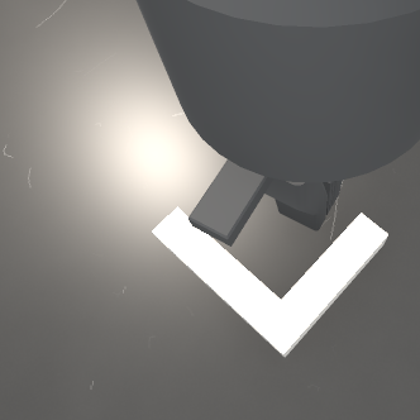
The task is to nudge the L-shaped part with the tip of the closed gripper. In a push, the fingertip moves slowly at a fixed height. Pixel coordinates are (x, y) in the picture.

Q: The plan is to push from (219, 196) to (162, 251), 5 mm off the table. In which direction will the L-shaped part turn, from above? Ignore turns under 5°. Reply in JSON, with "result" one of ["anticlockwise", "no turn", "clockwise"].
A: {"result": "anticlockwise"}
